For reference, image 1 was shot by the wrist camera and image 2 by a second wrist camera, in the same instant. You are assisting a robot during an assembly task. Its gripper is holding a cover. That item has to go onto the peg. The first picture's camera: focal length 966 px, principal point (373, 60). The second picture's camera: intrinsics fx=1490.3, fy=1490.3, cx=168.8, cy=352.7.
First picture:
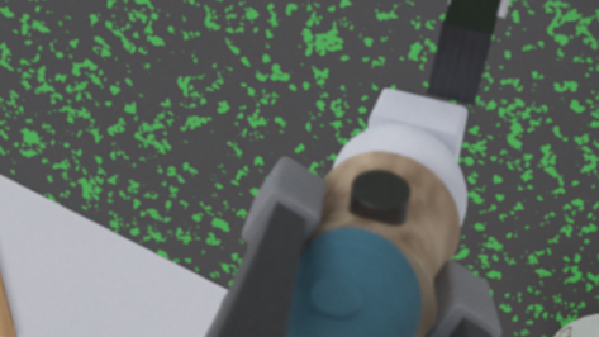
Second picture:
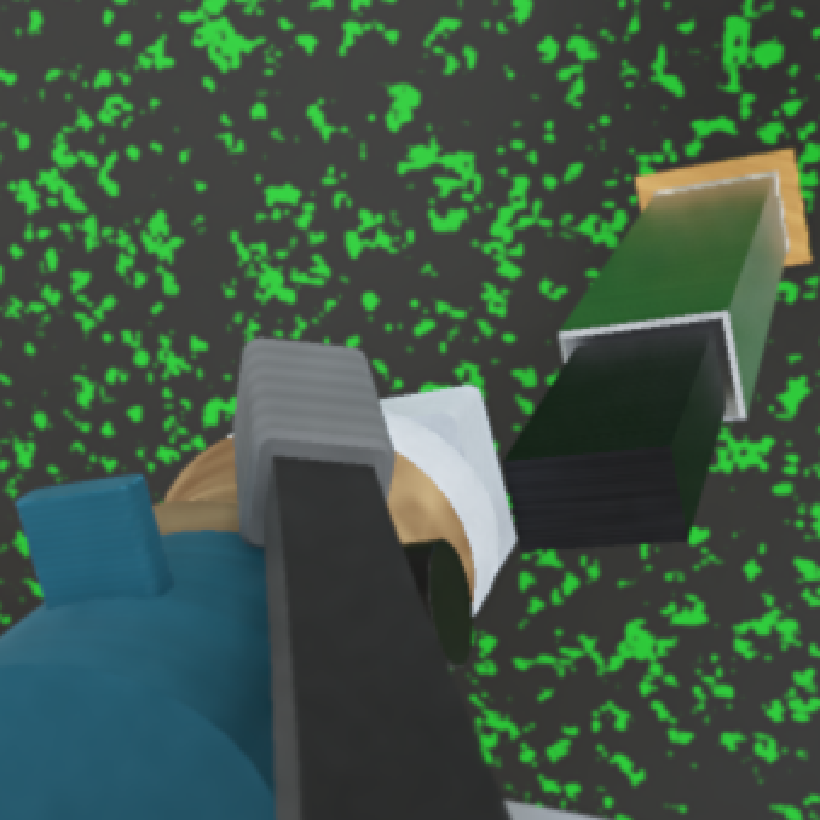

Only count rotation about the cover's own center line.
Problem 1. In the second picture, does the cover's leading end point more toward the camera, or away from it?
Away

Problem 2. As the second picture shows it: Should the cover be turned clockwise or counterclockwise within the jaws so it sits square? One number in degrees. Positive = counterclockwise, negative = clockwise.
-25
